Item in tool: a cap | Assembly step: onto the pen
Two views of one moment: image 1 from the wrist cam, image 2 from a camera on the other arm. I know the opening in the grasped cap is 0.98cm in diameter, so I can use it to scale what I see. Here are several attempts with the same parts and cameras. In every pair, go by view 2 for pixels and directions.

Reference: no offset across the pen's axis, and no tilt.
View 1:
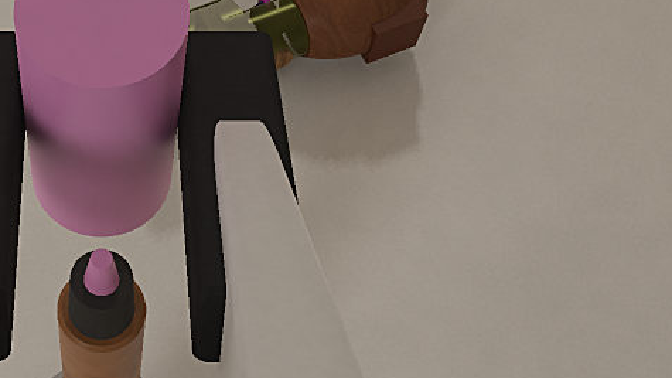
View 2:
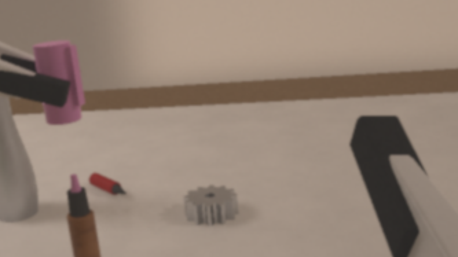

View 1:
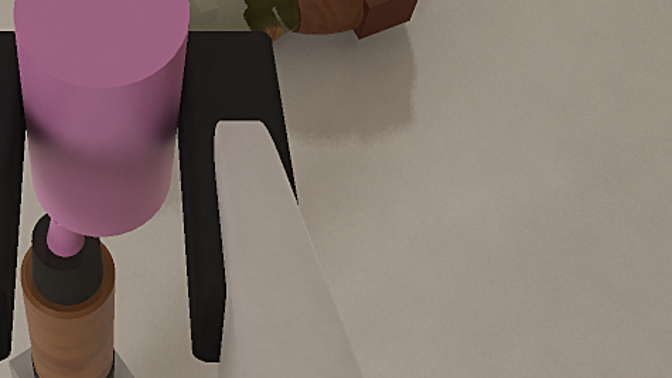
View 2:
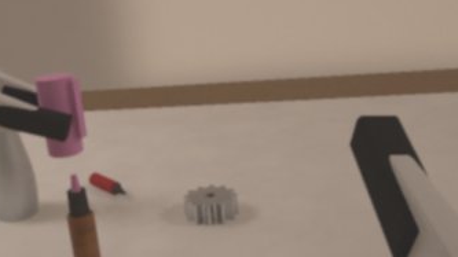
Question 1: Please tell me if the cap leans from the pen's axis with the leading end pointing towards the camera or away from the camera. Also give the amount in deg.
0.0°
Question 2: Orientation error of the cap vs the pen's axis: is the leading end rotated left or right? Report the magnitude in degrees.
0.0°
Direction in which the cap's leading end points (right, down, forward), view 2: [0.11, 0.95, 0.31]

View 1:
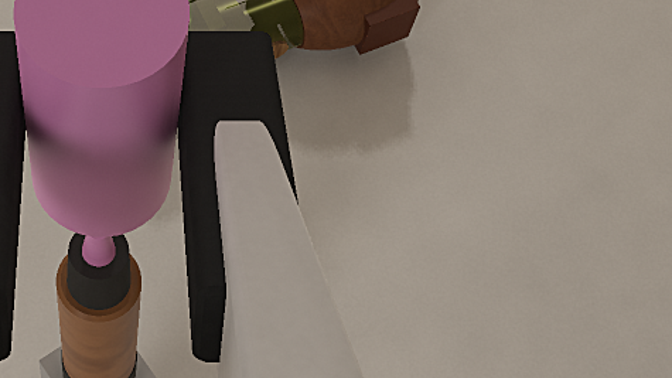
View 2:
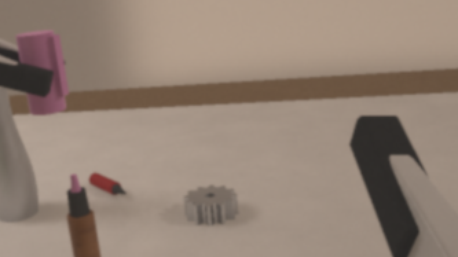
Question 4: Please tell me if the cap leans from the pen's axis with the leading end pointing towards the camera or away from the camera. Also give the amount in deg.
0.0°
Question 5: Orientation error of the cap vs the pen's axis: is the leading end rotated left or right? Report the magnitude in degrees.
0.0°
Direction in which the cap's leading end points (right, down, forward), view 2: [0.11, 0.95, 0.31]

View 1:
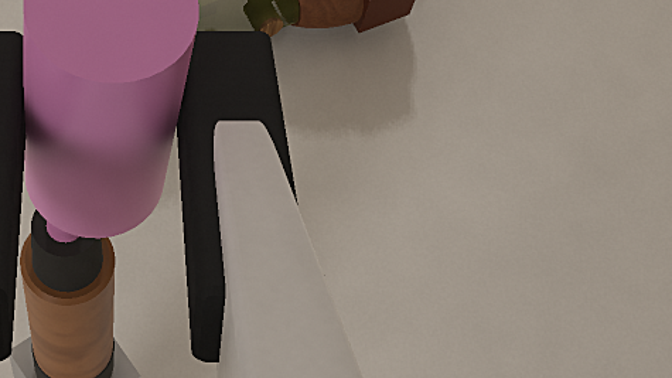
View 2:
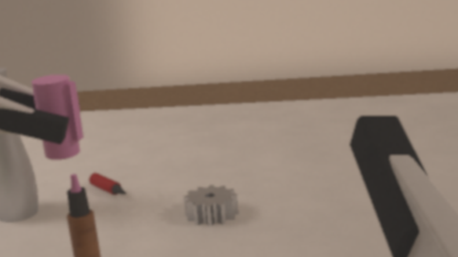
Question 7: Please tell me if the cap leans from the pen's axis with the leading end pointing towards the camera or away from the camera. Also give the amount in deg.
3.0° away
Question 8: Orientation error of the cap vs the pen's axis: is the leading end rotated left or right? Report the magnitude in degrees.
0.4° left
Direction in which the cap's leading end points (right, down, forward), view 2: [0.09, 0.93, 0.35]

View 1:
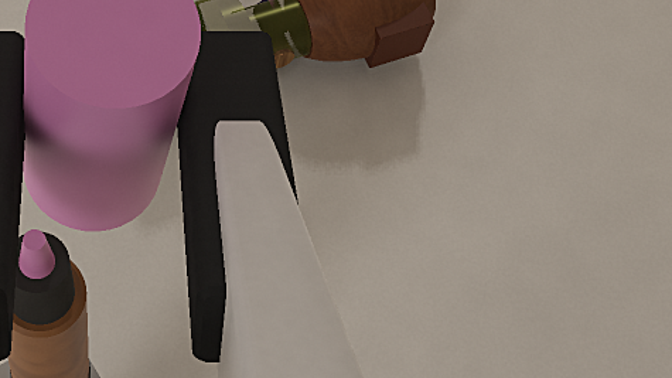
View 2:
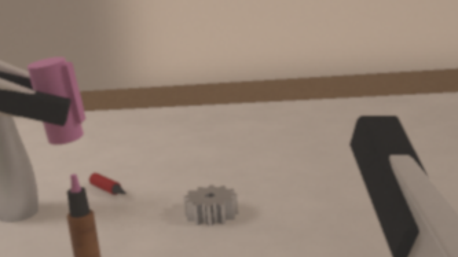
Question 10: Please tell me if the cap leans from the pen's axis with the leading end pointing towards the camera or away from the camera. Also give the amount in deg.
2.9° away
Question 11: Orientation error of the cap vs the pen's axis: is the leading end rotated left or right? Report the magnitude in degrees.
4.7° right
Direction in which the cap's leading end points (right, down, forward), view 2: [0.18, 0.91, 0.37]
